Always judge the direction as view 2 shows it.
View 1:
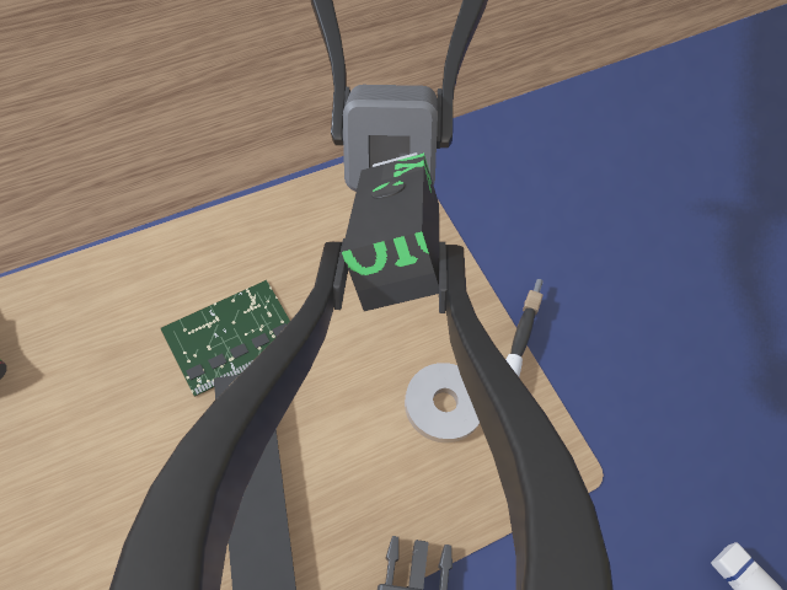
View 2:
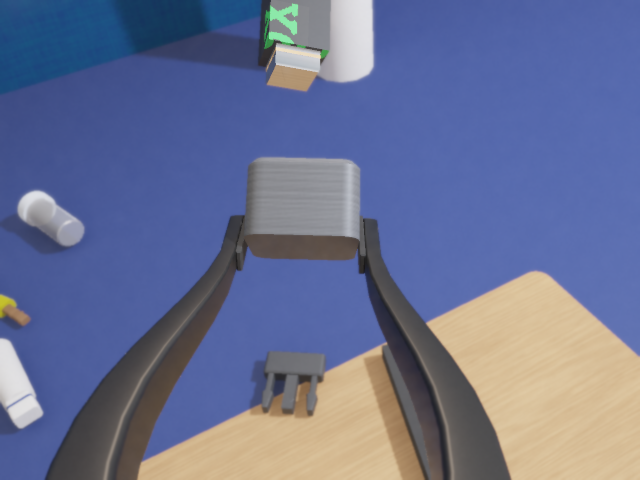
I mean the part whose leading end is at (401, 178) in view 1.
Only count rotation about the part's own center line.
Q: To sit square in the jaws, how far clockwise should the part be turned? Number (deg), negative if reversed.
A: -17
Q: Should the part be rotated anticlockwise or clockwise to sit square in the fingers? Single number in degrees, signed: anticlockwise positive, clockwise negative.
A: 17
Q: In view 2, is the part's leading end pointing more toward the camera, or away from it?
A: Toward
